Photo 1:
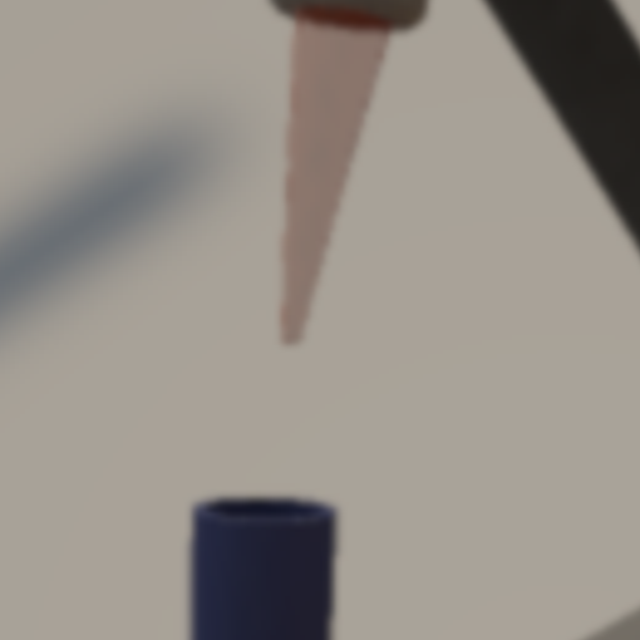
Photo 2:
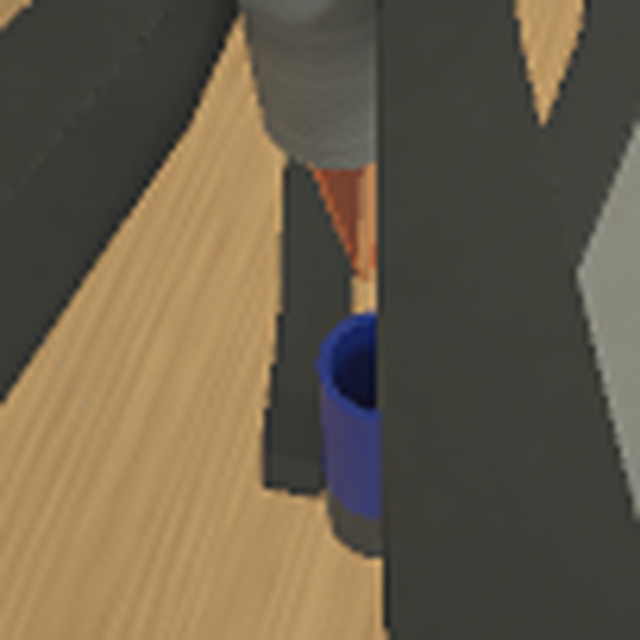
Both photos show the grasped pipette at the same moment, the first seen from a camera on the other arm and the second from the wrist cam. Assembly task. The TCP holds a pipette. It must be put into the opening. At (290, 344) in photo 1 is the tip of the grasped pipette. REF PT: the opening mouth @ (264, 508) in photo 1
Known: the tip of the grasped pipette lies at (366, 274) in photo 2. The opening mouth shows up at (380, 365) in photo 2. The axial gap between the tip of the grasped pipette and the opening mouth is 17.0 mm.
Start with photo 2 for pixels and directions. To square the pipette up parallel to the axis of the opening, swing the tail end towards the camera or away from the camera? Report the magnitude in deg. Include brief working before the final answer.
Tip at (366, 274)
30 mm back along its center line: (342, 126)
If it were straight, that would be at (368, 130)
The difference has a component of 3.4 px away from the camera
At about 8.48 px/mm, that's 3.4 / 8.48 = 0.4 mm
Its tail end leans asin(0.4 / 30) = 1° that way, so its tip points towards the camera
=> 1 degree towards

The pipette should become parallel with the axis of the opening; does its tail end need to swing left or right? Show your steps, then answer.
Tip at (366, 274)
30 mm back along its center line: (342, 126)
If it were straight, that would be at (368, 130)
The difference has a component of 25.7 px left
At about 10.16 px/mm, that's 25.7 / 10.16 = 2.5 mm
Its tail end leans asin(2.5 / 30) = 5° that way, so its tip points right
=> right

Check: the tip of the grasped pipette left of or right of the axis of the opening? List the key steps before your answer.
Tip at (366, 274), opening at (380, 365)
Gap along the axis ≈ 17.0 mm
Pushed straight in, it lands at (365, 340)
Its miss has a component of 15.1 px left
Scale that way ≈ 8.26 px/mm
Offset = 15.1 / 8.26 = 1.8 mm
=> left

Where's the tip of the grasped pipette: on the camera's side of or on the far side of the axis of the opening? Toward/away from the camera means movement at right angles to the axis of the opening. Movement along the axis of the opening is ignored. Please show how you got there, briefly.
Photo 2: tip at (366, 274), opening at (380, 365)
Photo 1: tip at (290, 344), opening at (264, 508)
Let g be the gap along the axis, d the offset away from photo 2's camera, and s the offset to the right in photo 2
s ≈ -1.8 mm
In photo 2 it looks 10.3 mm out along the axis: 0.43 g + 0.9 d + 0.01 s = 10.3
In photo 1 it looks 16.2 mm out along the axis: 0.99 g - 0.17 d = 16.2
Solving: g = 16.9 mm, d = 3.4 mm
=> far side

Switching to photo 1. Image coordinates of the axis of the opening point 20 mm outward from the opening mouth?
(273, 312)

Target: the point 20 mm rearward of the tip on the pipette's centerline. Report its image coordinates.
(321, 143)

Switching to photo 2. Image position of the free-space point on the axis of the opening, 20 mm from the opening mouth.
(382, 289)

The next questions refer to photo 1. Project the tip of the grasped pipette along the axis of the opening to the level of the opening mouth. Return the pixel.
(282, 514)
